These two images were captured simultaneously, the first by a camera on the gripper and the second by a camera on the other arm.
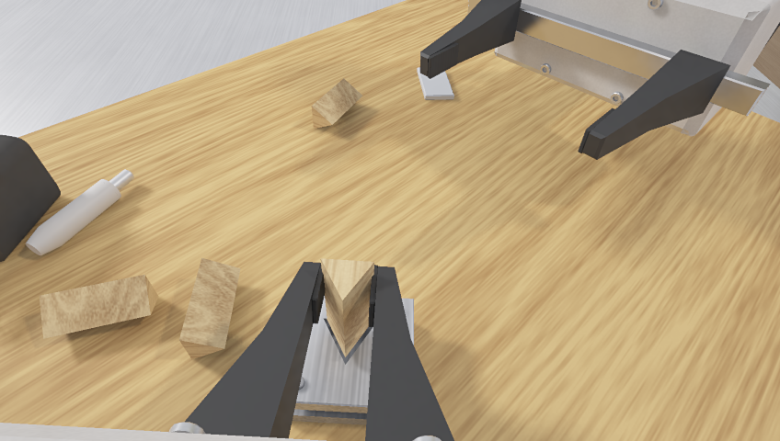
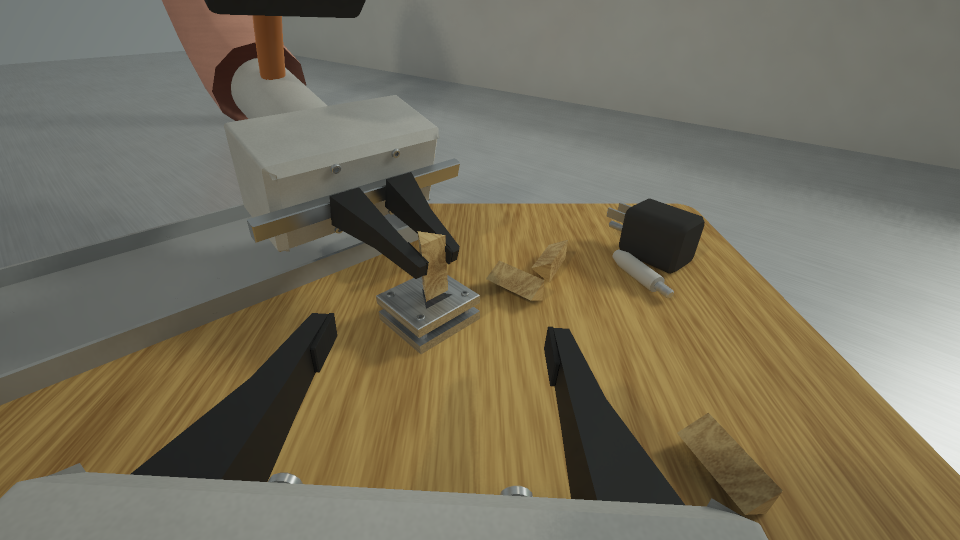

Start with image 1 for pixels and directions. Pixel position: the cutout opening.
(348, 334)
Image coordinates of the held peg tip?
(348, 332)
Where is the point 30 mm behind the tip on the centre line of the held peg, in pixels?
(346, 277)
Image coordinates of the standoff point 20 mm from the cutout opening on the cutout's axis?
(347, 300)
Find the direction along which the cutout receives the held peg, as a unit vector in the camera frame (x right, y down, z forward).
[-0.05, 0.67, 0.74]
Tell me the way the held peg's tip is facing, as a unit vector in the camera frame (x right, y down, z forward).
[-0.05, 0.67, 0.74]
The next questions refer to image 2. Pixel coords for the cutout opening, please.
(433, 297)
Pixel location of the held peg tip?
(432, 292)
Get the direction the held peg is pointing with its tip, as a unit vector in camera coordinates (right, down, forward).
[0.00, 0.83, 0.56]
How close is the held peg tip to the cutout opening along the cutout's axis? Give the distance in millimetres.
2.6 mm
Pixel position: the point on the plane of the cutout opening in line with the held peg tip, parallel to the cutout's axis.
(432, 296)
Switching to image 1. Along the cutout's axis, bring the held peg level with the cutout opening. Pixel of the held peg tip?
(348, 336)
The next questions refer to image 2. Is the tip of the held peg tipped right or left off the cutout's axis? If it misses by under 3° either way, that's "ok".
ok
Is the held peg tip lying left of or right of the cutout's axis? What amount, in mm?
Left, 0.4 mm
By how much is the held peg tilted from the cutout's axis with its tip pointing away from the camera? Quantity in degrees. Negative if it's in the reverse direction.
0
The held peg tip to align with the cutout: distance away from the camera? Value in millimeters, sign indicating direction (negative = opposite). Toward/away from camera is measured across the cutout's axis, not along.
-0.7
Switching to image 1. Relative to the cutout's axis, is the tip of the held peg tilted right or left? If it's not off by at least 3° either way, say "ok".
ok
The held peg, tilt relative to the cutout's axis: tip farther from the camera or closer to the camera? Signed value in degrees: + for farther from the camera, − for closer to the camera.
0
